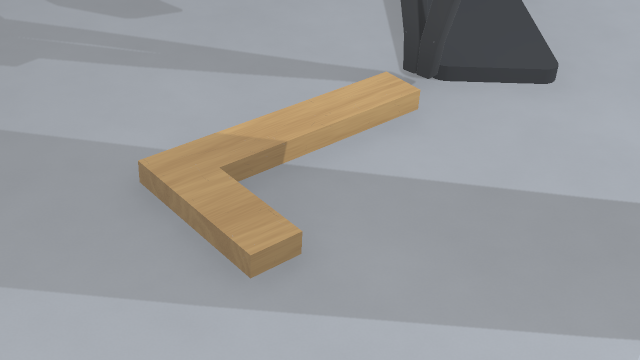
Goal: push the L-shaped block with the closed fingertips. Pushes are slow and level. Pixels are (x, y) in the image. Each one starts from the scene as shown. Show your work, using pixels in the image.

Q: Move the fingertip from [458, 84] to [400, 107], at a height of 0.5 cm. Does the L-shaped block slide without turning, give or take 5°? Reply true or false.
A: Center of mass: [276, 153]
The line of the push goes through the center of mass.
That leaves almost no lever to turn it.
Answer: true

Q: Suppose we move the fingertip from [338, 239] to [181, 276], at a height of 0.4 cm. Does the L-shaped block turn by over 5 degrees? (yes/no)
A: Center of mass: [276, 153]
Looking along the push, its line passes 6.8 cm left of the center of mass.
Pushing on the left turns it clockwise.
Answer: yes

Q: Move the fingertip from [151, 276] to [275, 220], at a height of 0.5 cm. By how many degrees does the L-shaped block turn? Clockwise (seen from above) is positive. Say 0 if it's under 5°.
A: Center of mass: [276, 153]
Looking along the push, its line passes 4.1 cm right of the center of mass.
Pushing on the right turns it counterclockwise.
Answer: -13
